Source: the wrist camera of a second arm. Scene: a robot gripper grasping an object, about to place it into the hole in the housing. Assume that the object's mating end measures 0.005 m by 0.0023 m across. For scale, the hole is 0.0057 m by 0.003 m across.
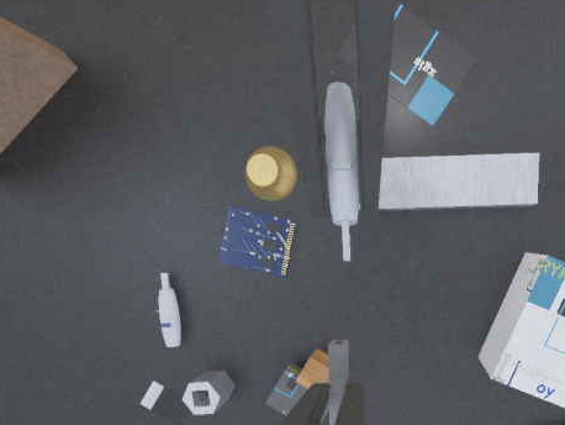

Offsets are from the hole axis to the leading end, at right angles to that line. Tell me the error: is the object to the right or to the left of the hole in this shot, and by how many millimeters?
To the right, 3.3 millimeters
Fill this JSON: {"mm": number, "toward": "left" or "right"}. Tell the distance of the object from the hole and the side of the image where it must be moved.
{"mm": 3.3, "toward": "left"}
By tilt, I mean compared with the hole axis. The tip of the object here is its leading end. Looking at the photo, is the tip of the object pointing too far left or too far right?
It's pointing too far right.
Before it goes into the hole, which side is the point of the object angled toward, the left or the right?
It's angled toward the right.
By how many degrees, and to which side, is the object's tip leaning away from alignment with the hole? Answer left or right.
2 degrees, right
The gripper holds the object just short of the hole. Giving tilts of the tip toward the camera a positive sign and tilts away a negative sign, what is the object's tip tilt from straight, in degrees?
+6°
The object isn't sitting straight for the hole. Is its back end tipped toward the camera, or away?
Away
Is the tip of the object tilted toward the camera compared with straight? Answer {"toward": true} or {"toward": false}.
{"toward": true}
